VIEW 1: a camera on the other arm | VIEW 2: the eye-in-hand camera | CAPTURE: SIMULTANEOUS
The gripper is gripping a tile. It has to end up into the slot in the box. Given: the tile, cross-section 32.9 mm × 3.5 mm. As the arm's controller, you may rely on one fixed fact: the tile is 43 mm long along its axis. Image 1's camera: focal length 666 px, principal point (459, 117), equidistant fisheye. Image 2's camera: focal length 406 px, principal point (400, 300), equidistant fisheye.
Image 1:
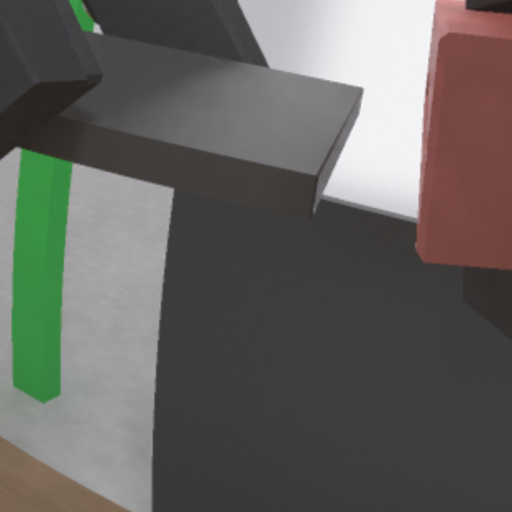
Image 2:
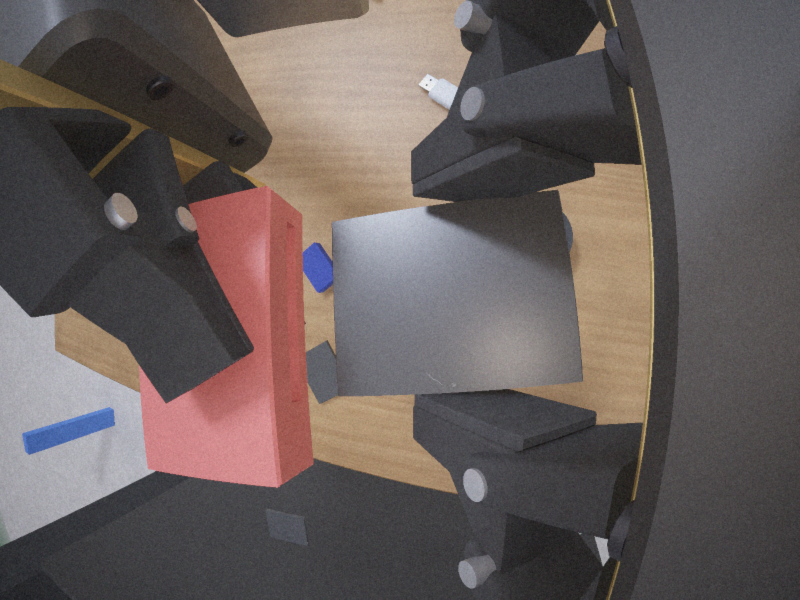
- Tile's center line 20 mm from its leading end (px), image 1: (152, 96)
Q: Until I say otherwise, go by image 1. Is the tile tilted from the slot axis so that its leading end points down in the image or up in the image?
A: Down
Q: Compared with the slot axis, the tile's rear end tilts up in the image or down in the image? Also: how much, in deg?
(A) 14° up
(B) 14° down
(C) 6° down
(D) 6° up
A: D
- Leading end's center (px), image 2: (337, 307)
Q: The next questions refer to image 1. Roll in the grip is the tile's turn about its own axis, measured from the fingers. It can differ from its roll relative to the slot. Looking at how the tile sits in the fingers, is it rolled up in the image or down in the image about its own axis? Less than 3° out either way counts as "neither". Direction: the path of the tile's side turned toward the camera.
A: Down
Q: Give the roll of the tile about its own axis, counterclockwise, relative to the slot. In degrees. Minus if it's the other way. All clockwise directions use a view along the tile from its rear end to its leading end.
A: -1
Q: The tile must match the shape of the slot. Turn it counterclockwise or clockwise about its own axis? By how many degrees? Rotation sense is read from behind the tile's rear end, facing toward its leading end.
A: Counterclockwise, 1°
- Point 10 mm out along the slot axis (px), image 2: (343, 306)
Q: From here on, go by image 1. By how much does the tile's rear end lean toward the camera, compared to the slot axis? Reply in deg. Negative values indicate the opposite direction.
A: 1
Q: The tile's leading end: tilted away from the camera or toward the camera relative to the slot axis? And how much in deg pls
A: Away, 1°
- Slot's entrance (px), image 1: (426, 107)
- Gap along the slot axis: 8 mm
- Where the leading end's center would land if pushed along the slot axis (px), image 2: (300, 311)
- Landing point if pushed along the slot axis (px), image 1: (422, 146)
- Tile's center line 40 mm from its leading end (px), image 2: (557, 285)
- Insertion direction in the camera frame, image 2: [-0.98, 0.09, 0.16]
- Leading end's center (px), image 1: (343, 138)
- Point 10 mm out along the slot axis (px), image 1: (322, 96)
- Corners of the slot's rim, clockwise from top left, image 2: (286, 221), (295, 227), (301, 400), (292, 402)
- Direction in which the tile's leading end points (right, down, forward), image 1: [0.98, 0.20, 0.09]
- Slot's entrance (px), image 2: (292, 310)
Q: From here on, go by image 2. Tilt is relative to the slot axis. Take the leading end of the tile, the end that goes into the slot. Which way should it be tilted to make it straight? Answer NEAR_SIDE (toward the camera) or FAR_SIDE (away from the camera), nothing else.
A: NEAR_SIDE
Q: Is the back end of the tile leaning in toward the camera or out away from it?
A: toward
